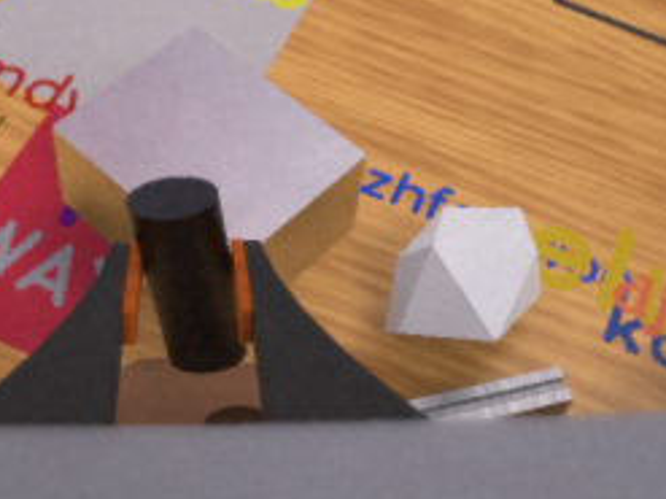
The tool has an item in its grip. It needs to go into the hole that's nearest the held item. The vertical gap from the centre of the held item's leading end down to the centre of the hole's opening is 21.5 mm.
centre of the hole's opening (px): (241, 426)
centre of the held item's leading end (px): (207, 353)
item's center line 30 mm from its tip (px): (180, 234)
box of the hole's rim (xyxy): [203, 405, 278, 447]
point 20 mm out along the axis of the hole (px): (245, 373)
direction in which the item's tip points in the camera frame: [0.16, 0.63, 0.76]
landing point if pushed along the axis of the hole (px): (206, 412)
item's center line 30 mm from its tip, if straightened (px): (209, 249)
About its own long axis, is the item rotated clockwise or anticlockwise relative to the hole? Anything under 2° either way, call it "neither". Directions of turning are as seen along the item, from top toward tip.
anticlockwise
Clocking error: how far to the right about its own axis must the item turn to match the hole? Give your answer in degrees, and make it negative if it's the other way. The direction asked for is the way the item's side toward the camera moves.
-4
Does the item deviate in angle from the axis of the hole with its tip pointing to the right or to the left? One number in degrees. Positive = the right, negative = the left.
8
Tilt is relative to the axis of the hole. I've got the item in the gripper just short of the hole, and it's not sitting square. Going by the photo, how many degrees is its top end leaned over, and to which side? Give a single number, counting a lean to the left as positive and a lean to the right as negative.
8°
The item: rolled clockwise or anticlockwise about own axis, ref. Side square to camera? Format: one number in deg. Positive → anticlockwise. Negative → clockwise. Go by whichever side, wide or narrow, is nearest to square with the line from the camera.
-10
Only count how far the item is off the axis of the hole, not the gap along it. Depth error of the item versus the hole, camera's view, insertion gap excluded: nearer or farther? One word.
farther
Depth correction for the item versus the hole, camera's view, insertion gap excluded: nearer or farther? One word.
nearer
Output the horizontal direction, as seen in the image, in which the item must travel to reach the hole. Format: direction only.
right
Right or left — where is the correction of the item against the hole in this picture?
Right
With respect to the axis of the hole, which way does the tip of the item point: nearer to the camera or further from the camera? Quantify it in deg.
nearer, 5°
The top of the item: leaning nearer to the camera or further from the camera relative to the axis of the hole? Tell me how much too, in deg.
further, 5°
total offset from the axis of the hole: 7 mm
